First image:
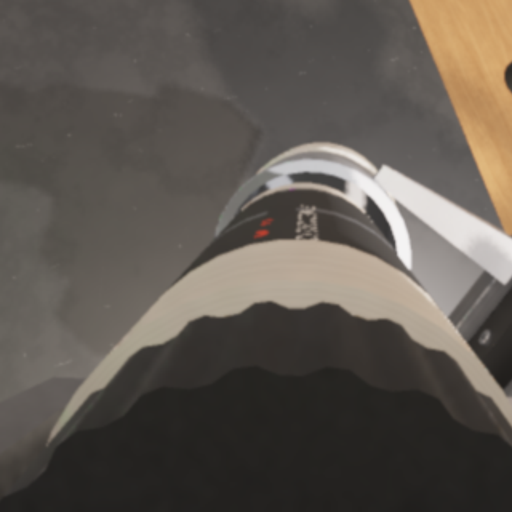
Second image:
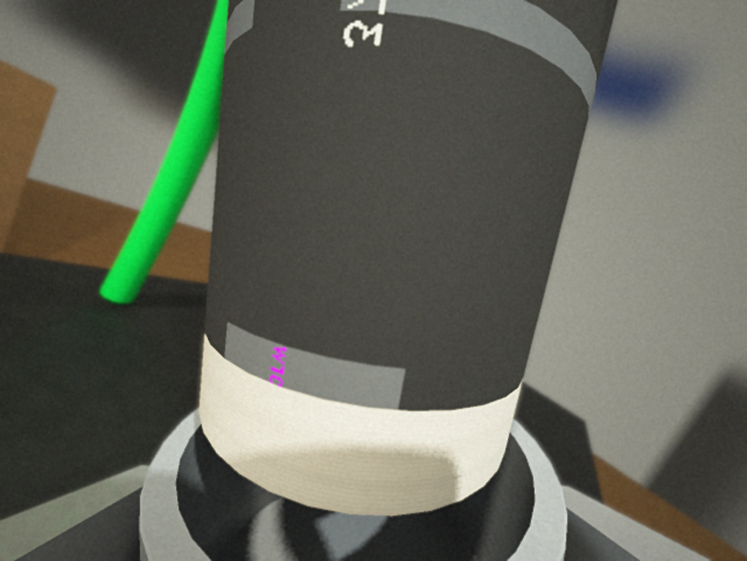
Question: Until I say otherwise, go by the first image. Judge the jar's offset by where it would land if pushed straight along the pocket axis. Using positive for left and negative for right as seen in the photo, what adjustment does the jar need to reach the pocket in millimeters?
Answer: -2.0 mm
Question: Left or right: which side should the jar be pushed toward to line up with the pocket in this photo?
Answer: right
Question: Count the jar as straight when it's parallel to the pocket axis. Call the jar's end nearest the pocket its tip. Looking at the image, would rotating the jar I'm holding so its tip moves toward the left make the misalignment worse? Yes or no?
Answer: Yes
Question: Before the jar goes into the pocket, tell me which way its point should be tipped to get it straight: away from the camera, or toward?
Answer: Toward
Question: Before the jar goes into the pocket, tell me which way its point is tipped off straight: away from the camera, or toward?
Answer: Away
